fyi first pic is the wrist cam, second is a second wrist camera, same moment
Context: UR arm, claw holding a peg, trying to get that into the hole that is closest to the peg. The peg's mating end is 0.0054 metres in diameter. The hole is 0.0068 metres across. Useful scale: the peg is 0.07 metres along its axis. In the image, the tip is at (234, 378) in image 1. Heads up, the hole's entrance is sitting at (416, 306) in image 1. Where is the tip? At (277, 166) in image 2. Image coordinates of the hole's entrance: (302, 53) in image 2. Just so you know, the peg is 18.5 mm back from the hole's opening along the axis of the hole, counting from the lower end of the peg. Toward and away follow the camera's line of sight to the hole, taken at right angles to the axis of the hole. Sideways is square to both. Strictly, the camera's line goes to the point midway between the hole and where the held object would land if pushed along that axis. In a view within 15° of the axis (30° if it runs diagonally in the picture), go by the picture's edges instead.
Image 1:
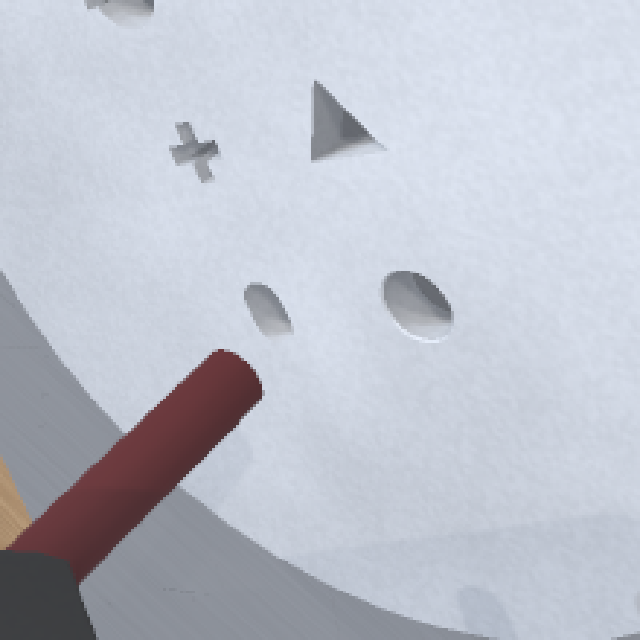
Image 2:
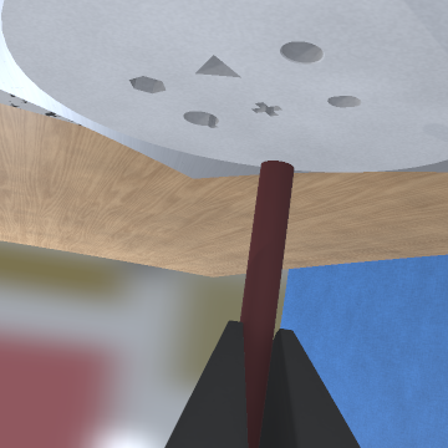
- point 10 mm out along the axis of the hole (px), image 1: (351, 367)
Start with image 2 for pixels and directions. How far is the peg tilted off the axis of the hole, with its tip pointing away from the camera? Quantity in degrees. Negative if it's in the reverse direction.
+2
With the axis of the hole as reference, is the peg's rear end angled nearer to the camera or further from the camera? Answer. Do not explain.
nearer
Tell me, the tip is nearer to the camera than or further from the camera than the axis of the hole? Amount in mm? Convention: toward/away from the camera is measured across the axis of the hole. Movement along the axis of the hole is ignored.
5.7 mm further
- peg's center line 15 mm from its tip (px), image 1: (122, 487)
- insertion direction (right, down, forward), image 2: [0.15, -0.99, 0.00]
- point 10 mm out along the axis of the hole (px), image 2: (294, 106)
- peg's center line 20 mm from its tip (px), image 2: (261, 288)
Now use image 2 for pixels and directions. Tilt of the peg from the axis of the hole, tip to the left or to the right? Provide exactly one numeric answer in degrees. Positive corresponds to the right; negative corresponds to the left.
-1
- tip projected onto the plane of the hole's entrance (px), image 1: (360, 267)
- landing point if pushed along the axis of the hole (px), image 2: (291, 68)
